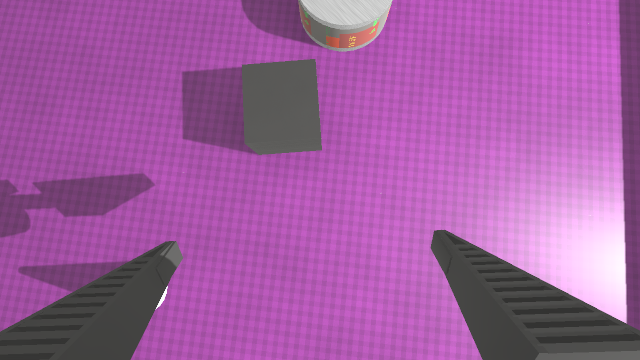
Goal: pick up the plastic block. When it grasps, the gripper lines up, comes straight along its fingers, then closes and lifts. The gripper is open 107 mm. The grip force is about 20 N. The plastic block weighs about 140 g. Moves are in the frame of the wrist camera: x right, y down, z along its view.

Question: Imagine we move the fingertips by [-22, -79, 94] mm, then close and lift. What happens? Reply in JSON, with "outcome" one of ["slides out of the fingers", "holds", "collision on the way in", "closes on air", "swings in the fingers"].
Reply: {"outcome": "holds"}

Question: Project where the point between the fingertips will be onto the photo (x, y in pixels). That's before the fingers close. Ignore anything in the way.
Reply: [283, 115]

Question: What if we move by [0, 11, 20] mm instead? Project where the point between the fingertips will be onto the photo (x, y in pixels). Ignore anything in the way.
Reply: [307, 255]

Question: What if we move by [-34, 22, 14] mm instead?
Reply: [236, 283]

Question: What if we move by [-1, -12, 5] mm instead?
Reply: [303, 214]

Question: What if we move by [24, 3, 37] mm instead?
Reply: [349, 232]

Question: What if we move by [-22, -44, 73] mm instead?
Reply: [280, 156]

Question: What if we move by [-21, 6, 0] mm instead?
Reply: [255, 259]

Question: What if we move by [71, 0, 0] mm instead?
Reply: [472, 244]

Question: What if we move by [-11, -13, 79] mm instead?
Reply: [296, 199]
